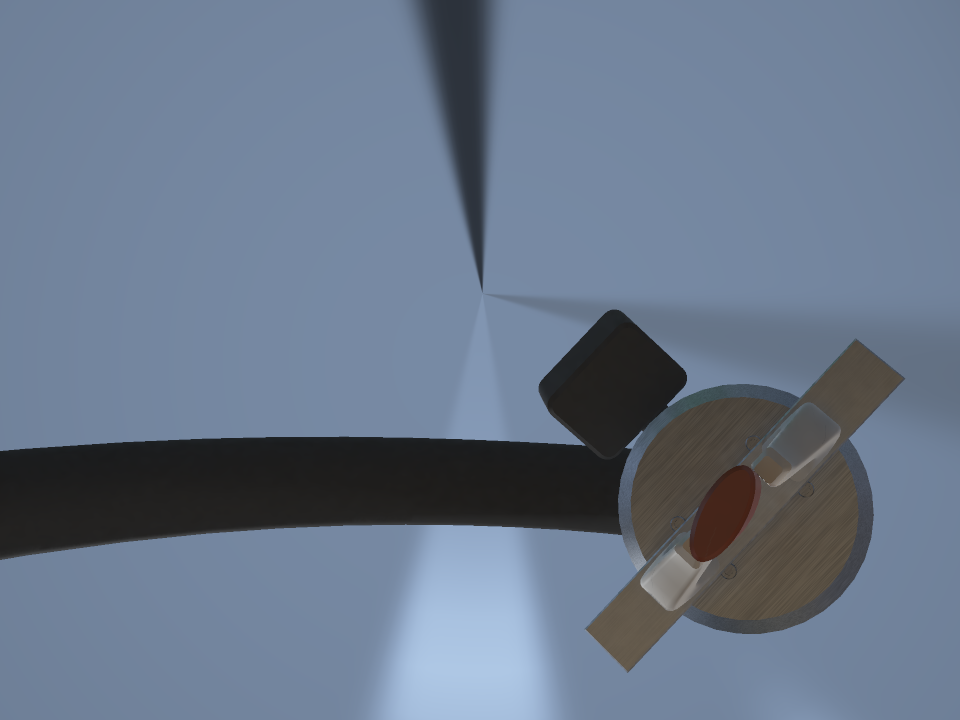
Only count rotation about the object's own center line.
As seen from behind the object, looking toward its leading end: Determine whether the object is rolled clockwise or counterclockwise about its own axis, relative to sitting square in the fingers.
clockwise
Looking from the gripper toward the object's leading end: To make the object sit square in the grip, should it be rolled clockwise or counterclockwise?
counterclockwise
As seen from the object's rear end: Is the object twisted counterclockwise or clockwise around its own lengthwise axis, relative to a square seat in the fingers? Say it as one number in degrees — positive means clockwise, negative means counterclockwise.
+14
